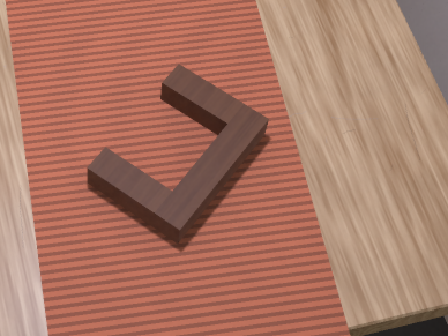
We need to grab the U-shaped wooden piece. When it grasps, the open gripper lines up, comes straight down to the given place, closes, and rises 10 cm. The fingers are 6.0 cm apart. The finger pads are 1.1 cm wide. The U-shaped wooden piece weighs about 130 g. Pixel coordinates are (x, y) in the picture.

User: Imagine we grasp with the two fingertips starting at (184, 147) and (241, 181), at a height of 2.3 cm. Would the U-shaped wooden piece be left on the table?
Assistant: No
